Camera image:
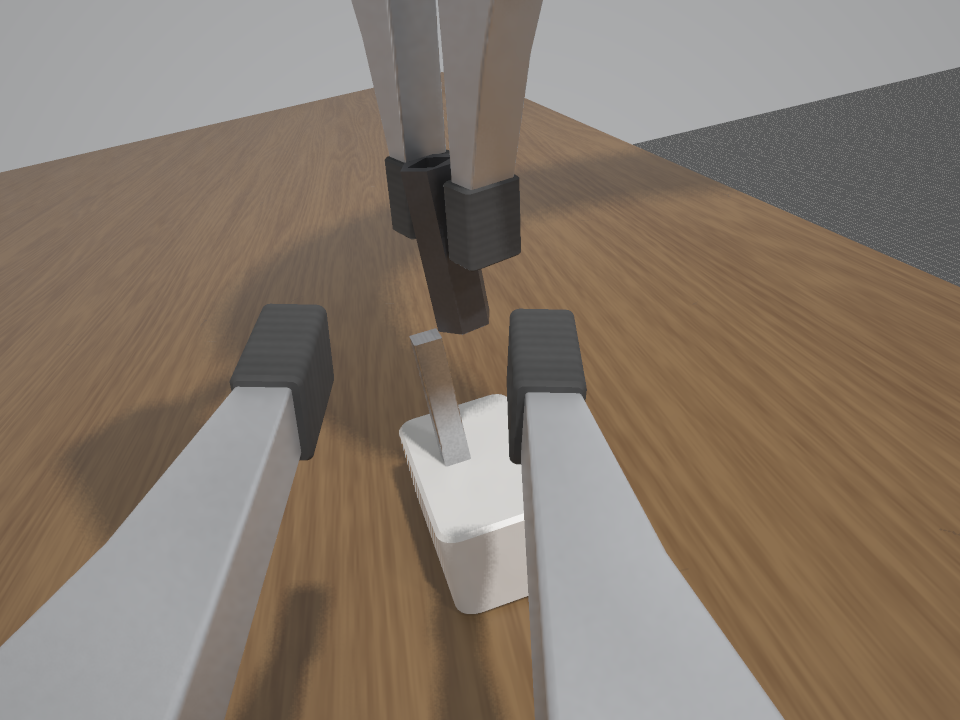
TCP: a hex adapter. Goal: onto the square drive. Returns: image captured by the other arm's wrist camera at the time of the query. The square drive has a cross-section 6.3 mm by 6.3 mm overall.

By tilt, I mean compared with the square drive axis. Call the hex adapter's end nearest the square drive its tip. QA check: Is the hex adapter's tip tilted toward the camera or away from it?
The tip is tilted 3° away from the camera.
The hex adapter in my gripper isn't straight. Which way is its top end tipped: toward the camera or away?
Toward the camera.
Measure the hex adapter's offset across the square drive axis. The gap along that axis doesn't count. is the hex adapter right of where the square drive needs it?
yes
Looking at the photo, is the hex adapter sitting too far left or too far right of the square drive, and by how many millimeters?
Too far right, 9.2 mm
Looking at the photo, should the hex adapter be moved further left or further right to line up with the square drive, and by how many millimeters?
Further left, 9.2 mm
